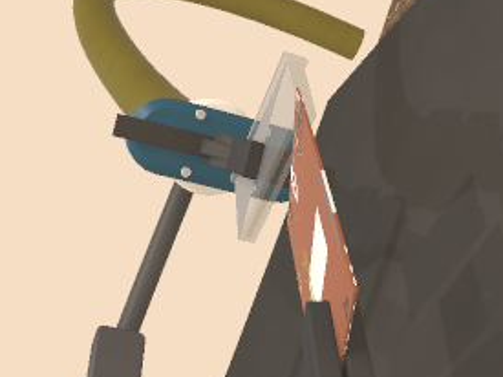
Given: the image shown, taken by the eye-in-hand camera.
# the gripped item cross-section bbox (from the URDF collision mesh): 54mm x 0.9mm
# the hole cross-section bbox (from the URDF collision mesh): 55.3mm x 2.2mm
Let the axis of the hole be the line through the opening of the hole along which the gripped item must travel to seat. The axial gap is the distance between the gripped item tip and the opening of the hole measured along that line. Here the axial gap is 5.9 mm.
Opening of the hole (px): (274, 181)
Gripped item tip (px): (292, 160)
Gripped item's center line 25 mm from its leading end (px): (303, 207)
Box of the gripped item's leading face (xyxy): [287, 91, 298, 220]
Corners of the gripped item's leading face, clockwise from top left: (295, 91), (298, 91), (289, 220), (287, 220)
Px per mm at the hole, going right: 2.9
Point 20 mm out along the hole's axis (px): (279, 219)
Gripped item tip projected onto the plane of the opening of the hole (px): (291, 149)
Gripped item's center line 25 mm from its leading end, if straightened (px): (301, 209)
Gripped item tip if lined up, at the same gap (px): (276, 192)

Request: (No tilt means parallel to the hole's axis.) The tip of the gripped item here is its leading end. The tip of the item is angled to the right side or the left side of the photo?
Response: It is angled to the left side.

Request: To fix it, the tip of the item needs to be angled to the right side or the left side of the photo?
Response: It needs to be angled to the right side.

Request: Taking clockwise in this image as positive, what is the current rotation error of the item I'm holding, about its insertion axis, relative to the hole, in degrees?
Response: -19°

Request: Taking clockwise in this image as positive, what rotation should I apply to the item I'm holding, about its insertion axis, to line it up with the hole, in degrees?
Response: +19°

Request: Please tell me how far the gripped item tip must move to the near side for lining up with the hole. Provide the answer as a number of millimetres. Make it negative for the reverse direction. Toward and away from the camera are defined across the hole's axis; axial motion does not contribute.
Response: -12.4

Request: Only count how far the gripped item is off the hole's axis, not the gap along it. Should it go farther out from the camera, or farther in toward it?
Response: Farther out from the camera, 12.4 mm.
